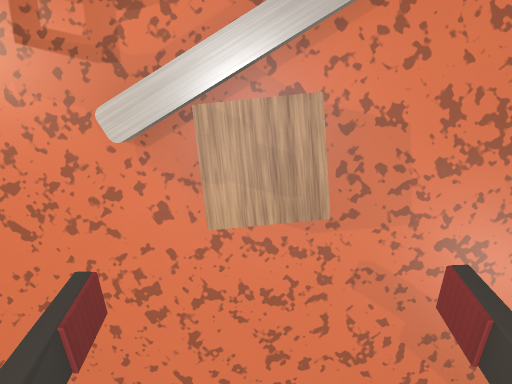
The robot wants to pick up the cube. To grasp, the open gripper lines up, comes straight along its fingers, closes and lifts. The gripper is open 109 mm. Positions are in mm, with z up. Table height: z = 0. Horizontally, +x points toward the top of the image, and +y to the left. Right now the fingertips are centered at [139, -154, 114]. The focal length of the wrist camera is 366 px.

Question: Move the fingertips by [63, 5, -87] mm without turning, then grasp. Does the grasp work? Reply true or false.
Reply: true

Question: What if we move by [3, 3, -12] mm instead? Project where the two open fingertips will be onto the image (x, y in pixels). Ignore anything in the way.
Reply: [107, 269] and [415, 263]

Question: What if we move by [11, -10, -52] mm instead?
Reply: [168, 217] and [407, 212]

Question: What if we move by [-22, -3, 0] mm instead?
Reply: [117, 353] and [442, 347]

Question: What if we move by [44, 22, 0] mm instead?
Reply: [16, 158] and [380, 151]
